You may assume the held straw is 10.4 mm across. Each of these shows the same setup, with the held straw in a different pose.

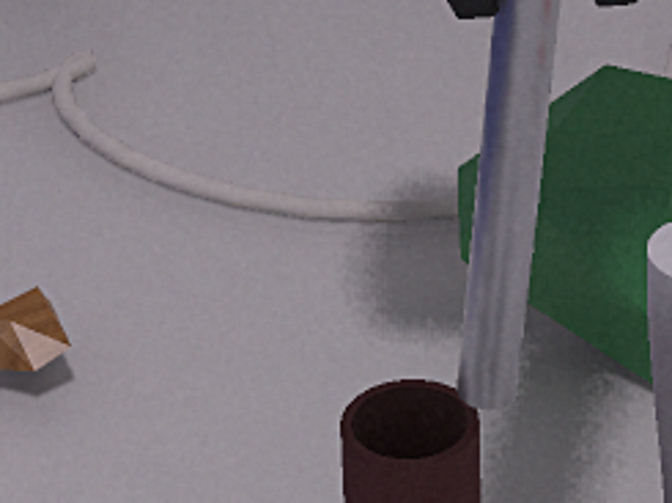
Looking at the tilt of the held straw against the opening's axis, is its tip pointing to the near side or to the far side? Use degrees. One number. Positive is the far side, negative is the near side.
1.9
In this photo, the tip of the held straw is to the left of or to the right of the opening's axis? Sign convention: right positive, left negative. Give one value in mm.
13.3
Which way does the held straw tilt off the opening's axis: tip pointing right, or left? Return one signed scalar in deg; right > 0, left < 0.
-5.6
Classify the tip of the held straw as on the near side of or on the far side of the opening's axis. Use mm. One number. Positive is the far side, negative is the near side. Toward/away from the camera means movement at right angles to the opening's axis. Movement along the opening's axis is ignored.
-2.9
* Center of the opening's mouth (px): x=409, y=421

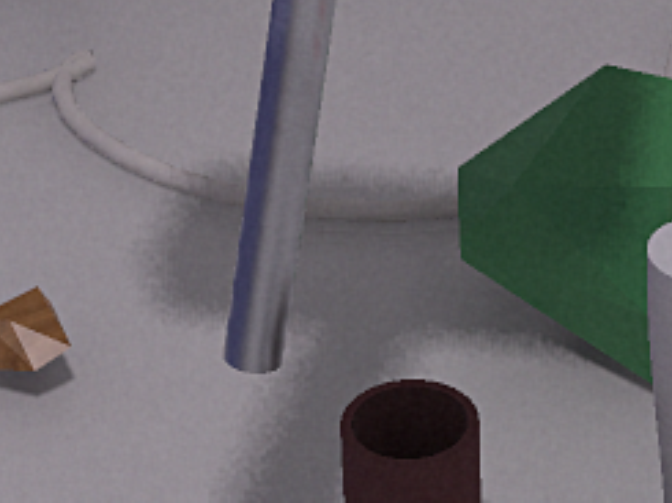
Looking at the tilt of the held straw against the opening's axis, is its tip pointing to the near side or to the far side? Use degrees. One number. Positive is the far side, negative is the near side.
-4.2
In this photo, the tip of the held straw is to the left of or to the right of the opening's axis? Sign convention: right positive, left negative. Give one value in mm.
-26.3
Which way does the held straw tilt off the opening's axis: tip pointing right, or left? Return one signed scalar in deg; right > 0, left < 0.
-10.0
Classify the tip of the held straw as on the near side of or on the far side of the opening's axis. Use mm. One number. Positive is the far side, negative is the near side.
7.4
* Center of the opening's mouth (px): x=409, y=421

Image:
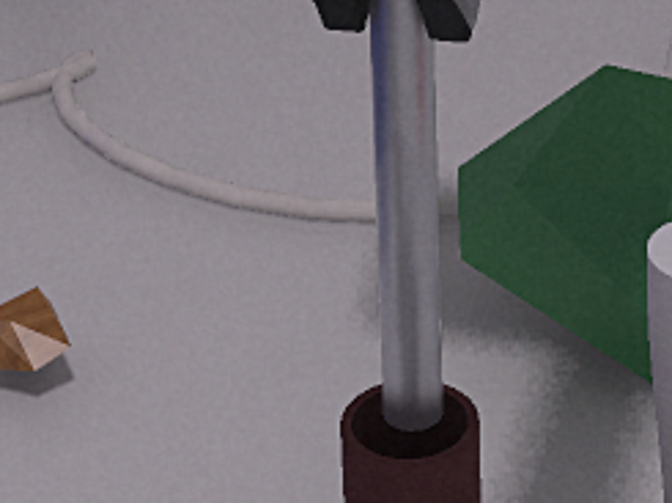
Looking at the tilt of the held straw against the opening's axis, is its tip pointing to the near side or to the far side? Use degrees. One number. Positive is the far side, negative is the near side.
0.3
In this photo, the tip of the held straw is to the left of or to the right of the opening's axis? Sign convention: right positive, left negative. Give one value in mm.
0.6
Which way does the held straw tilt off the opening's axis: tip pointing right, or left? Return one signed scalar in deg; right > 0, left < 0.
-0.2
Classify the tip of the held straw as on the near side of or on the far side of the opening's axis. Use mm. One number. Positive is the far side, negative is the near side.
2.5
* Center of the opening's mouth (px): x=409, y=421

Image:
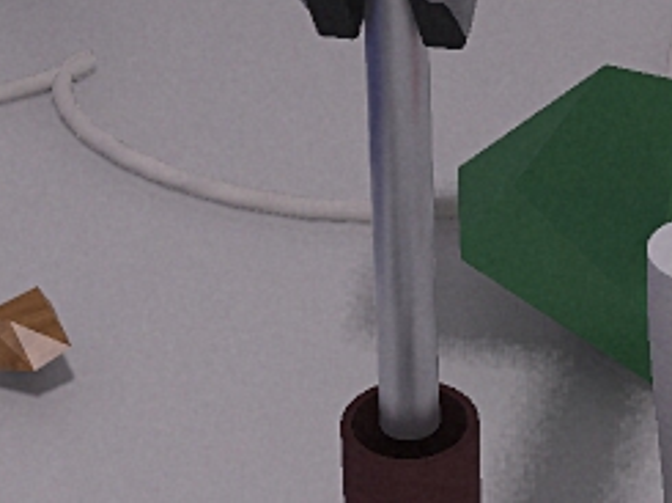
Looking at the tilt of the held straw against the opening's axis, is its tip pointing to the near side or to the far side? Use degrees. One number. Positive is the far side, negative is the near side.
0.0
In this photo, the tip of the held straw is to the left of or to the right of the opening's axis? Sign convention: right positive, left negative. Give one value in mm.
0.0
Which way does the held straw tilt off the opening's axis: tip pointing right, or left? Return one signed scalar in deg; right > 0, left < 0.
0.0
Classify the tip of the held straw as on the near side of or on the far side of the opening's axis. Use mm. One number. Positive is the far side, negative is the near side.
0.0
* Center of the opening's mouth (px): x=409, y=421

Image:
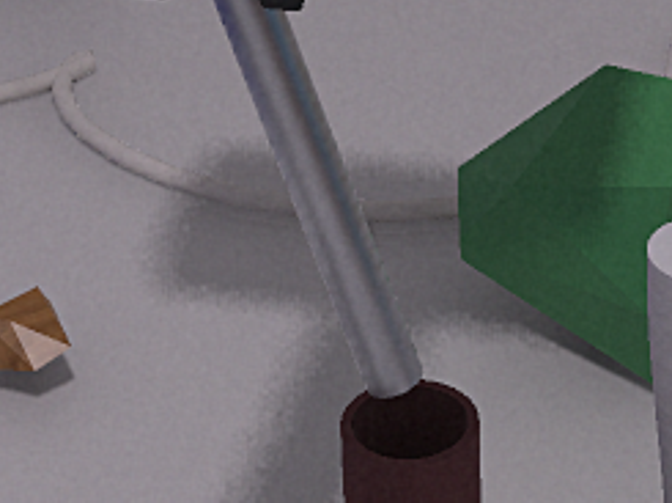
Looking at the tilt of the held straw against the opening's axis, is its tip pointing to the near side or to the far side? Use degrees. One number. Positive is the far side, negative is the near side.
-4.9
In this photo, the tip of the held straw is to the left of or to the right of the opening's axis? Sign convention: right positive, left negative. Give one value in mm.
-2.3
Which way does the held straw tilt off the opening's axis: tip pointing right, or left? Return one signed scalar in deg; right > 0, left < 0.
16.7
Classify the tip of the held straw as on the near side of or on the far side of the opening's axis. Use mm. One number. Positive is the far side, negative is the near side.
5.0
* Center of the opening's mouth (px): x=409, y=421
